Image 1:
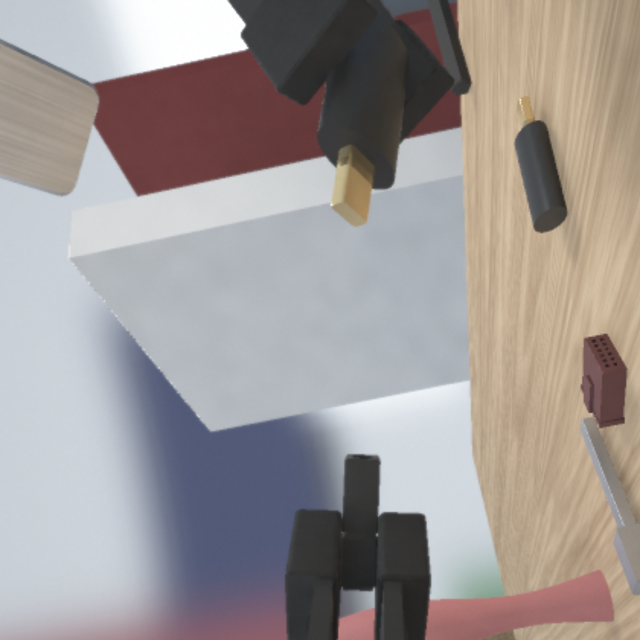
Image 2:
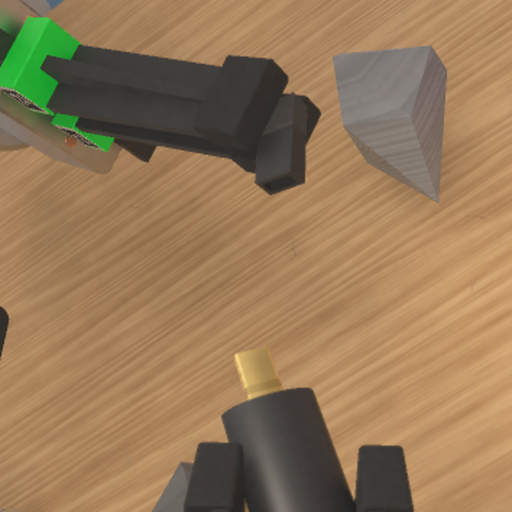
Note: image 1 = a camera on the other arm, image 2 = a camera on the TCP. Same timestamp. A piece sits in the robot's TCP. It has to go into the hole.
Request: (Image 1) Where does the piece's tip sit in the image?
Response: x=349, y=214
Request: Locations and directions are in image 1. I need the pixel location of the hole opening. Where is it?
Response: x=362, y=456
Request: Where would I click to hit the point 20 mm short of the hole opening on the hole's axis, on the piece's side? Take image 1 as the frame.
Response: x=366, y=357
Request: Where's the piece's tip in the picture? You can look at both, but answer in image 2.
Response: x=251, y=353
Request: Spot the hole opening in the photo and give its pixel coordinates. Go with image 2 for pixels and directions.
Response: x=279, y=183
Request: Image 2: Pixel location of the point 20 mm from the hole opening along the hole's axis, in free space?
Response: x=277, y=251
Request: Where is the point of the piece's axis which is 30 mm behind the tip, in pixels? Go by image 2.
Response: x=290, y=472
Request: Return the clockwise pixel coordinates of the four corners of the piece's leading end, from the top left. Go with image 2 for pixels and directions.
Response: x=234, y=353, x=268, y=345, x=267, y=352, x=235, y=360
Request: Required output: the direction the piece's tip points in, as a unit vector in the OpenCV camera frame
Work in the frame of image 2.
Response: [-0.33, -0.83, 0.45]
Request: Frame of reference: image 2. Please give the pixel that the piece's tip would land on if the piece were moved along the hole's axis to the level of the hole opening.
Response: x=261, y=178
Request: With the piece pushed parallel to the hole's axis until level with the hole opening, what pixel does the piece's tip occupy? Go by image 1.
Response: x=340, y=456
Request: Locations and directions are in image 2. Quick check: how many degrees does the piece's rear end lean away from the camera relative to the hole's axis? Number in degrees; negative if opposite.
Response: -9.0
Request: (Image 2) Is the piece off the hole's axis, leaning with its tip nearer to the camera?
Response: No
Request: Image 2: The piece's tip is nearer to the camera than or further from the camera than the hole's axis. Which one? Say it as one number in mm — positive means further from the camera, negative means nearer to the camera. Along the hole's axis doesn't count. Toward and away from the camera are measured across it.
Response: -2
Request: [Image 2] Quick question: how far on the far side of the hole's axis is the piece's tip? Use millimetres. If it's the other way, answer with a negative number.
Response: -2
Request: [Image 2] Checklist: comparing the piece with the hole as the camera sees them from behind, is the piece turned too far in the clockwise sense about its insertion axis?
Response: Yes
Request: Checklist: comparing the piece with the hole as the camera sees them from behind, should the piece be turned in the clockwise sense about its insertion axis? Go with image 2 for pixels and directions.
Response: No
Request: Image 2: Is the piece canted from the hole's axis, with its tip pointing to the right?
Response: No
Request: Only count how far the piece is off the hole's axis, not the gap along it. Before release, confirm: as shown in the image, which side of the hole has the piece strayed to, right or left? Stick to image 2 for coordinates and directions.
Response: Left
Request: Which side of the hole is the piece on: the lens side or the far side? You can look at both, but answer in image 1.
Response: the lens side
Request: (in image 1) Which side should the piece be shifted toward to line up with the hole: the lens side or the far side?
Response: the far side
